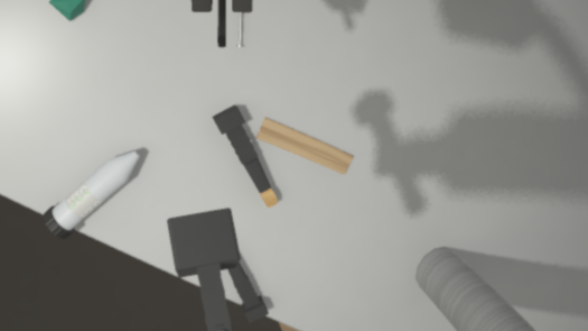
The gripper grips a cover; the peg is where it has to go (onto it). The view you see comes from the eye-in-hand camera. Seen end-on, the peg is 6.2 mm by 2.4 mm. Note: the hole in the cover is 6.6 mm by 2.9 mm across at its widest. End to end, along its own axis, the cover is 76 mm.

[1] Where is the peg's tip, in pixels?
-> (221, 41)
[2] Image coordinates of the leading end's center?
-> (199, 221)
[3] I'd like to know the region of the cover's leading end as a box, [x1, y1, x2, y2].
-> [166, 206, 231, 234]
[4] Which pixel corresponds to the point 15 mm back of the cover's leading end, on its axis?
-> (210, 285)
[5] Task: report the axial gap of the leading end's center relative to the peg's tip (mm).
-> 53 mm
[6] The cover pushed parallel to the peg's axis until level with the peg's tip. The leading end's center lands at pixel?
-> (204, 32)
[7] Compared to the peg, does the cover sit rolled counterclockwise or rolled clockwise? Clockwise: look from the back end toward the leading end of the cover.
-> Clockwise
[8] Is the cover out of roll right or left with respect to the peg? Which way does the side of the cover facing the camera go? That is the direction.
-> Right
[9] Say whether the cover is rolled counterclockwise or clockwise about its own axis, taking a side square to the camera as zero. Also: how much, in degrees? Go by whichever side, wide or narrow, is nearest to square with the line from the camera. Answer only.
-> Clockwise, 2 degrees
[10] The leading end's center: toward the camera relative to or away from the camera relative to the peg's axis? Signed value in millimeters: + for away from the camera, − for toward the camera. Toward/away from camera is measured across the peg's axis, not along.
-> -4
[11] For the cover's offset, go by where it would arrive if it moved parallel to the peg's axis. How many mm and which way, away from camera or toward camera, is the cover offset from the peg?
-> 4 mm toward the camera.
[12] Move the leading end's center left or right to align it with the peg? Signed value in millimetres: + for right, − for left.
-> +5
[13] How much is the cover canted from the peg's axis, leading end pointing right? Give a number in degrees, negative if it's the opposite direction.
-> -12
